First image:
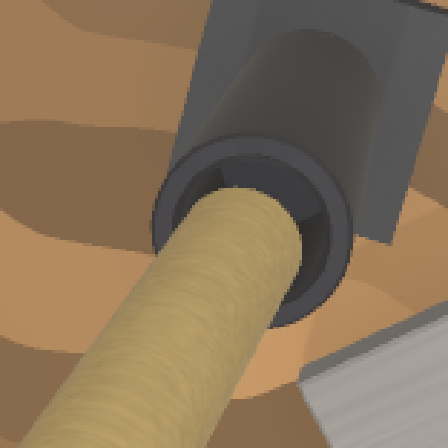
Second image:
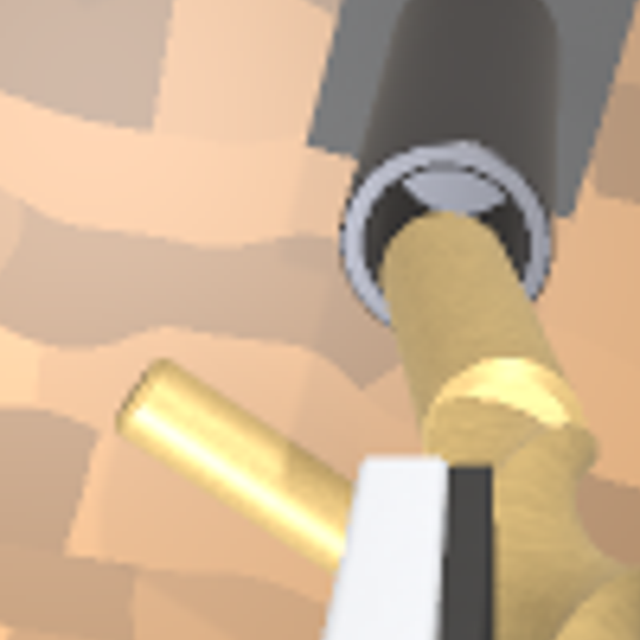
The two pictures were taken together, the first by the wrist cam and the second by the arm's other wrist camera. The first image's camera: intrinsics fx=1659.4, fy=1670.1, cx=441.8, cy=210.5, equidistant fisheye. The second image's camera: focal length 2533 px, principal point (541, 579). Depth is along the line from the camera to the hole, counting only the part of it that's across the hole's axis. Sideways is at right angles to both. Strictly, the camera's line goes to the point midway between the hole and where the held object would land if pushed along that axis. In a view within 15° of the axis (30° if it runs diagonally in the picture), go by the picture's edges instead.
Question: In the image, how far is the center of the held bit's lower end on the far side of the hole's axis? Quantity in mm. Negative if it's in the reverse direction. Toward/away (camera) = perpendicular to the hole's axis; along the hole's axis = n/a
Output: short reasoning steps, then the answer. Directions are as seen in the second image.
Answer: The second image: leading end at (444, 272), hole at (446, 245)
The first image: leading end at (244, 240), hole at (251, 233)
Let g be the gap along the axis, d the offset away from the second image's camera, and s the offset to the right in the second image
s ≈ 0.2 mm
In the second image it looks 2.3 mm out along the axis: 0.32 g + 0.95 d = 2.3
In the first image it looks 0.8 mm out along the axis: 0.28 g - 0.93 d + 0.24 s = 0.8
Solving: g = 5.1 mm, d = 0.7 mm
Answer: 0.7
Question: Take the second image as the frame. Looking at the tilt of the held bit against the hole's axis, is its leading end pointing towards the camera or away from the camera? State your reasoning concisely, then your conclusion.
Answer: If it were straight, the held bit would be seen about 20° from end-on
It's seen about 13° from end-on
Its tail end leans 20 - 13 = 7° towards the camera, so its leading end points away from the camera
Answer: away
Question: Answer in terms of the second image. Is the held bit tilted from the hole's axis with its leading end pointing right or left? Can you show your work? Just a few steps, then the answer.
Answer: Leading end at (444, 272)
50 mm back along its center line: (502, 431)
If it were straight, that would be at (407, 518)
The difference has a component of 80.8 px right
At about 14.84 px/mm, that's 80.8 / 14.84 = 5.4 mm
Its tail end leans asin(5.4 / 50) = 6° that way, so its leading end points left
Answer: left
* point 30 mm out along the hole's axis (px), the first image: (206, 339)
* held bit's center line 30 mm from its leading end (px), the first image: (146, 397)
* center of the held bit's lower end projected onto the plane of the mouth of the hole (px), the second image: (446, 253)
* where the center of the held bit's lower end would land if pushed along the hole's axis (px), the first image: (250, 226)
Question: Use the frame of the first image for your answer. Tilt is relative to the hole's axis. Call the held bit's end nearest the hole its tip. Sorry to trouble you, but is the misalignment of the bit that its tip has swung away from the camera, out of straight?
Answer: No
